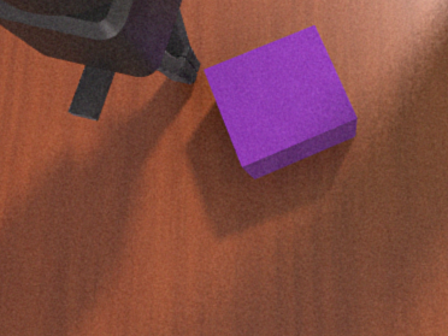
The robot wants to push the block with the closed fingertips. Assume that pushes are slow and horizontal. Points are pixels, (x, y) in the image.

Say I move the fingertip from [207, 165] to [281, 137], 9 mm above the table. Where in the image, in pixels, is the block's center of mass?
[283, 104]

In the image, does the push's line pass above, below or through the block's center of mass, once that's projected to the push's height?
Below it

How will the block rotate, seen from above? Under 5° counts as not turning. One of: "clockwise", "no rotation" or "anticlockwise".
anticlockwise
